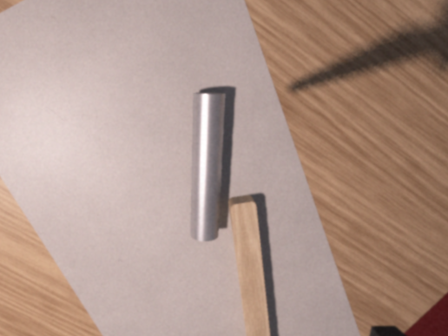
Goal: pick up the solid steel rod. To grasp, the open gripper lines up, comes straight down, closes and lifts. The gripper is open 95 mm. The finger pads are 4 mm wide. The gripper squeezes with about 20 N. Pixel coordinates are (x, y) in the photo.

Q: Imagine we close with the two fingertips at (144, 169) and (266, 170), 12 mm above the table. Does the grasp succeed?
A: Yes.
